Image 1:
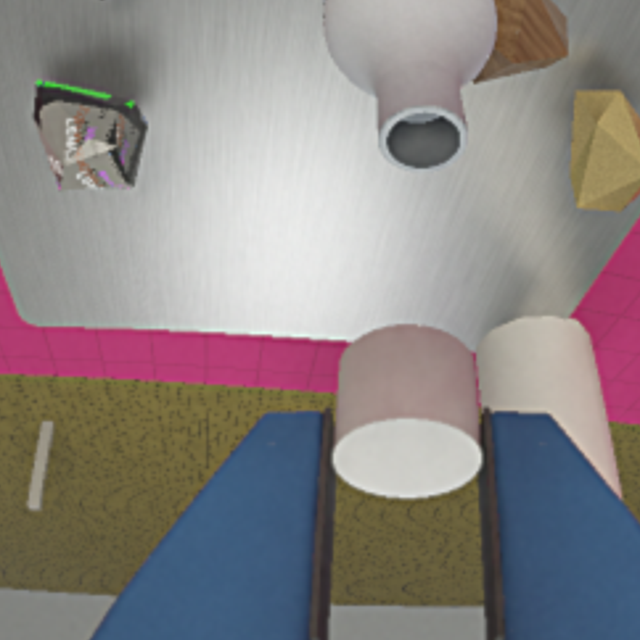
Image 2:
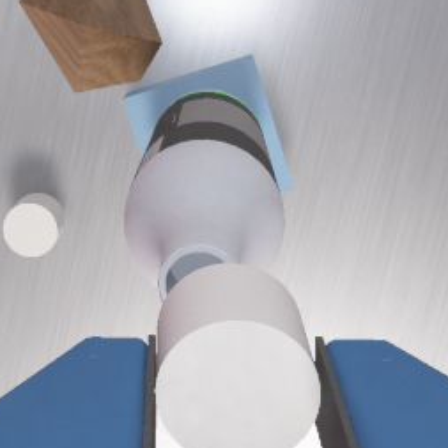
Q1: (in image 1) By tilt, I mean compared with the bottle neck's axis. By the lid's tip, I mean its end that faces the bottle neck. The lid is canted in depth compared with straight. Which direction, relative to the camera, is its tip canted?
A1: Away from the camera
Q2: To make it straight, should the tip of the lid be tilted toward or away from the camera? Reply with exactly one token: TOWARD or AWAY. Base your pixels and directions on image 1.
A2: TOWARD
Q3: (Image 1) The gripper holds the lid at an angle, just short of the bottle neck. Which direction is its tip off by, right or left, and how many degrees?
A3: Right, 2 degrees
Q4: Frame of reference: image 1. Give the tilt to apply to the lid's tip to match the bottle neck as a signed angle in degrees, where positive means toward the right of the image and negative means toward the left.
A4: -2°
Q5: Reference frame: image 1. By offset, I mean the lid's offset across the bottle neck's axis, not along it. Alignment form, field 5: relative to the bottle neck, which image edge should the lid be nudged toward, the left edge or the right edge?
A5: Right edge
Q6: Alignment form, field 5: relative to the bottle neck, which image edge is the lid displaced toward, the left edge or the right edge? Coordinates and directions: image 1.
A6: Left edge
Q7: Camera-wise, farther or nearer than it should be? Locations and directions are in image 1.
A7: Farther
